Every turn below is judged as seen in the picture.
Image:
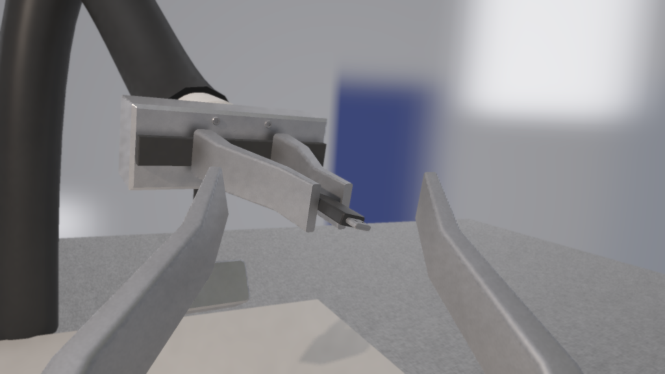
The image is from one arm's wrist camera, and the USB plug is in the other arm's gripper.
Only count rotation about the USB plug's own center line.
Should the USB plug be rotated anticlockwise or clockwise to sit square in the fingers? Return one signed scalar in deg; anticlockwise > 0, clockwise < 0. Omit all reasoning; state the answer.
13.4

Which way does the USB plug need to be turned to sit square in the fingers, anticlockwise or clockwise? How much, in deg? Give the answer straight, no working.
13.4° anticlockwise
